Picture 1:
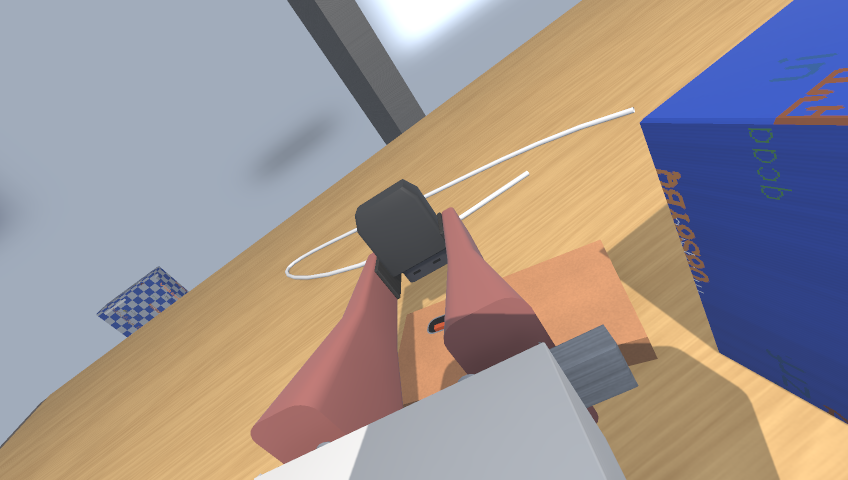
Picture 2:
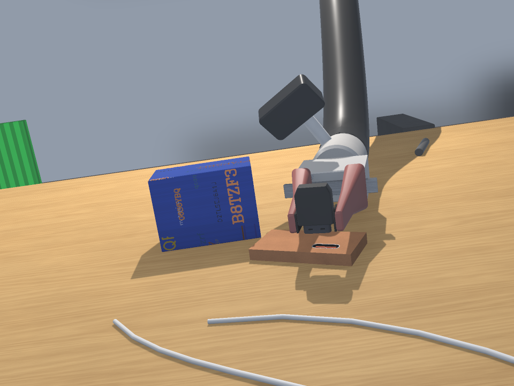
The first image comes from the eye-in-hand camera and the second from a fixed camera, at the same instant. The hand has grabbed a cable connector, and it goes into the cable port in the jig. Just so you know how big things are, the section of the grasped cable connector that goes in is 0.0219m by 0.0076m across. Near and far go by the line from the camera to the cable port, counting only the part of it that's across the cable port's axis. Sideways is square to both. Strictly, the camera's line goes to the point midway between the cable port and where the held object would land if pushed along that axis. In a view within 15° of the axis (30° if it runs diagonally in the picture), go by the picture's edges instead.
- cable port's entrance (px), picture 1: (451, 319)
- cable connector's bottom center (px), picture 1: (431, 268)
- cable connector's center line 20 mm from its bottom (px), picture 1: (405, 233)
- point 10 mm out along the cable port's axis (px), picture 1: (438, 303)
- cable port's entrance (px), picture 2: (325, 246)
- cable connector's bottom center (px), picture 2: (317, 231)
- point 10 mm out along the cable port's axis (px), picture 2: (324, 234)
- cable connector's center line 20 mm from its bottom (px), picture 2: (314, 207)
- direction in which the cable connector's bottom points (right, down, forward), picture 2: [0.15, 0.95, 0.27]
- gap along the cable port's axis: 18.1 mm
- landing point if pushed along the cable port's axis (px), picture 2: (320, 252)
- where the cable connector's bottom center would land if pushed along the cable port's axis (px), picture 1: (452, 296)

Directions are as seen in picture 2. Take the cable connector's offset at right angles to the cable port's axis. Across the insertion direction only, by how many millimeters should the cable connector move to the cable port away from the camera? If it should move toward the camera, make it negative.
+13.4 mm

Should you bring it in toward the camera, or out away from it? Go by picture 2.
Out away from it

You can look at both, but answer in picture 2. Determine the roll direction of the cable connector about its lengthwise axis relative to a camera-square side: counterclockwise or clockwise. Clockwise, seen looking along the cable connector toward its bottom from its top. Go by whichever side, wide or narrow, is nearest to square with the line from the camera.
clockwise

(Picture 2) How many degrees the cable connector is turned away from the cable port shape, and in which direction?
11° counterclockwise

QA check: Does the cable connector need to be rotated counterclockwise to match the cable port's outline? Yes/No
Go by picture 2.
No

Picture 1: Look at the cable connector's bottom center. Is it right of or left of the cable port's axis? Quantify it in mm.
6.5 mm right
